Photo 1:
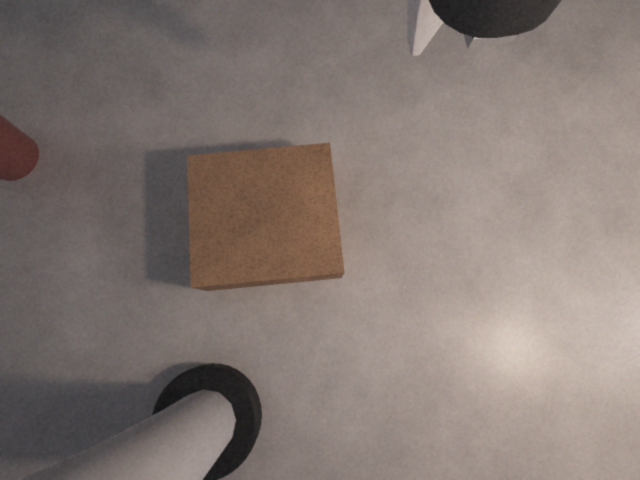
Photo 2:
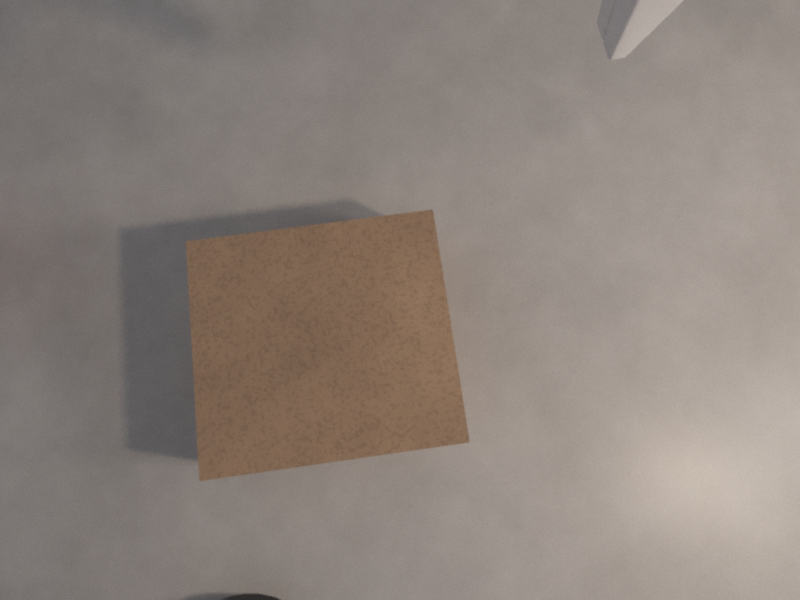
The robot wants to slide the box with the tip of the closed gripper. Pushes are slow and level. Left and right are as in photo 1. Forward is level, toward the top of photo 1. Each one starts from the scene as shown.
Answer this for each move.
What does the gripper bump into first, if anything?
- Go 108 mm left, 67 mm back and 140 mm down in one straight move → The box
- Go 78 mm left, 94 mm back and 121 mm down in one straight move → The box
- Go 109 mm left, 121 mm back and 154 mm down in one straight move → The box
